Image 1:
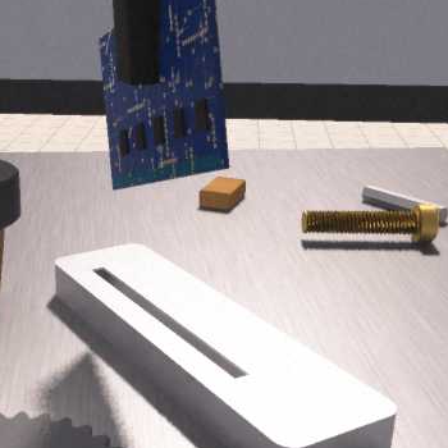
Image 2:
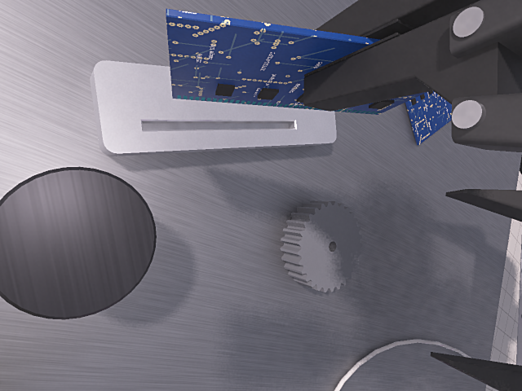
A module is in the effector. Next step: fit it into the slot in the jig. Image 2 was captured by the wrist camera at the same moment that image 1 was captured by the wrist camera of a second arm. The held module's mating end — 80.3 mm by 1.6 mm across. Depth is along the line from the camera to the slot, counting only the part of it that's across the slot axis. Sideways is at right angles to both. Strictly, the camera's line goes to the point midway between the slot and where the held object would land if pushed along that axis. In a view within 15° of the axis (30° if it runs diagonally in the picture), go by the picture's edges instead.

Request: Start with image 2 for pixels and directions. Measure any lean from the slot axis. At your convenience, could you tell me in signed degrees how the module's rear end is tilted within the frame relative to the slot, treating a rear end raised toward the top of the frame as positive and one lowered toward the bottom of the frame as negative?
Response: +9.9°
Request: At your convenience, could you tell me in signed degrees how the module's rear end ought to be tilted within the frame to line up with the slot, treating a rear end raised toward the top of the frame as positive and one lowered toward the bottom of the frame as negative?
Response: -9.9°
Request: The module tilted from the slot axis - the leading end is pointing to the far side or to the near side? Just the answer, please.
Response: far side
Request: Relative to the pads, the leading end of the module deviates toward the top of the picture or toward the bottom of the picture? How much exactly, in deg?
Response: down, 1.8 degrees
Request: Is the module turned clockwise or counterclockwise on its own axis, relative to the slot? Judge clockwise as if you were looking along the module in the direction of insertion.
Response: clockwise
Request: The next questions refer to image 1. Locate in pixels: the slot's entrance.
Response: [159, 314]
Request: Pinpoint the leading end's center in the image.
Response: [161, 181]
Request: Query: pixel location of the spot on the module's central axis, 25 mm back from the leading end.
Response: [153, 93]
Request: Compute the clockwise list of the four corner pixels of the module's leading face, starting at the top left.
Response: [114, 189], [220, 169], [226, 169], [119, 189]
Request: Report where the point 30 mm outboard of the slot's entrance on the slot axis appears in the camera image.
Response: [161, 222]
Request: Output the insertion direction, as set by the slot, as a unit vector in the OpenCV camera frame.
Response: [0.02, 0.92, 0.38]
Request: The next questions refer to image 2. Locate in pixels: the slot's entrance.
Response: [230, 125]
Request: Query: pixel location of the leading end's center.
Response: [283, 105]
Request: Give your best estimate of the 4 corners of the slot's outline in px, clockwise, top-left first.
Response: [142, 120], [295, 121], [295, 128], [143, 130]
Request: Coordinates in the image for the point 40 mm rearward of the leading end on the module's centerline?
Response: [331, 57]
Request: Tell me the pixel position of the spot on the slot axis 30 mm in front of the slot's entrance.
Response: [265, 112]
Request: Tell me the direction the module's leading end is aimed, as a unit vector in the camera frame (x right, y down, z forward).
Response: [-0.24, 0.03, 0.97]
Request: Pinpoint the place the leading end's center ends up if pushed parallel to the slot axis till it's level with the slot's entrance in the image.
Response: [229, 125]
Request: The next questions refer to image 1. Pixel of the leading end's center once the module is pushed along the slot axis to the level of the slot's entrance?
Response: [159, 314]
